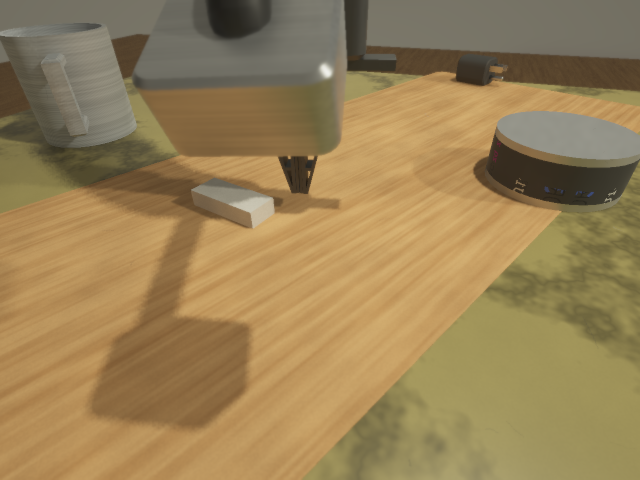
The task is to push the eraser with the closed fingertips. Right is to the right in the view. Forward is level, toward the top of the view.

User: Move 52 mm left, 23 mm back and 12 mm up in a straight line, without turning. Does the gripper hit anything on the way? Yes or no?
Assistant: No
